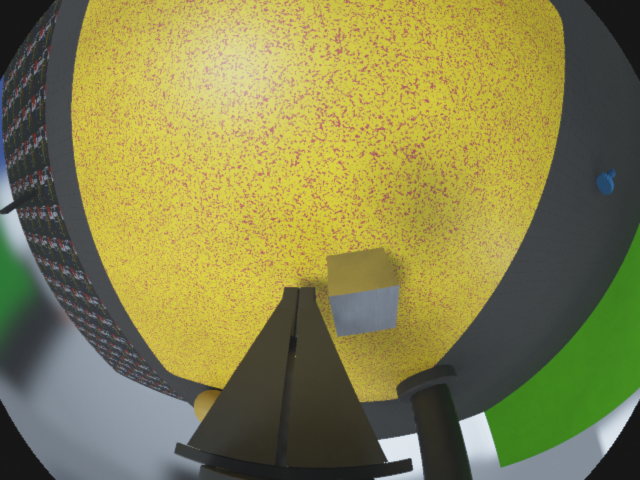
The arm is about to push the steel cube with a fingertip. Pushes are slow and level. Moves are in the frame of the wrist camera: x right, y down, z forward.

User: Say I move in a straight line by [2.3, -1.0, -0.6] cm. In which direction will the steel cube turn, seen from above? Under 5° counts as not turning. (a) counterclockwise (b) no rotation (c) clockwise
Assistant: c

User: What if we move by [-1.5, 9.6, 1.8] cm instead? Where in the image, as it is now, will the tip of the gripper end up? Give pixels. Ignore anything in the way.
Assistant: [287, 398]

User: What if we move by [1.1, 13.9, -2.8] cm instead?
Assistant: [319, 468]

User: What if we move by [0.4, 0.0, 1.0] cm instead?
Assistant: [308, 293]

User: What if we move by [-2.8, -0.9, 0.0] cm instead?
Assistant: [256, 281]

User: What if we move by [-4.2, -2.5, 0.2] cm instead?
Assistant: [236, 255]
